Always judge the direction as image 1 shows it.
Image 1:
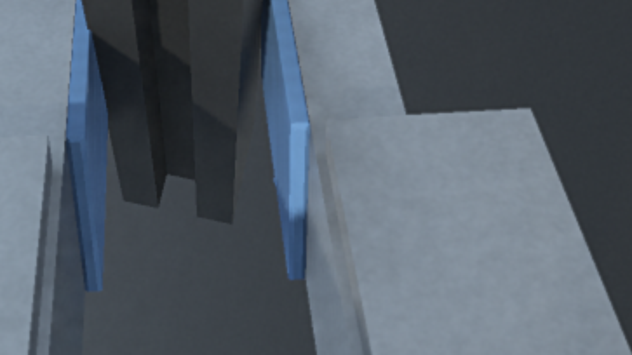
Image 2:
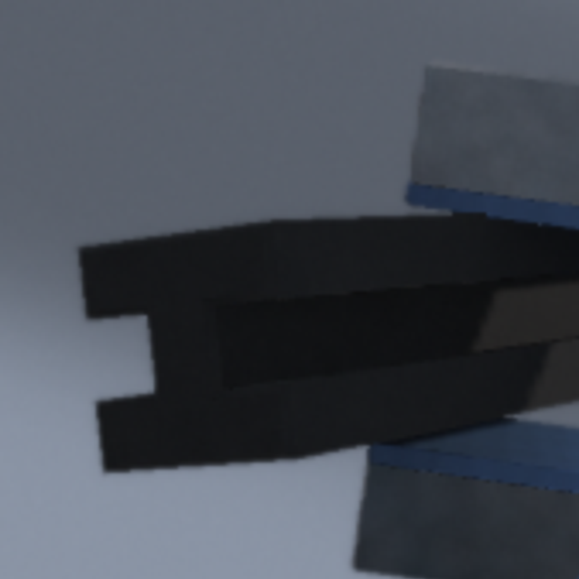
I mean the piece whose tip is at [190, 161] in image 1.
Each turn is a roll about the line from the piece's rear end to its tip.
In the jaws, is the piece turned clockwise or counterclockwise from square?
clockwise
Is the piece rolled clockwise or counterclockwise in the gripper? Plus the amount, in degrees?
16° clockwise
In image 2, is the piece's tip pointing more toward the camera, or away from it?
toward
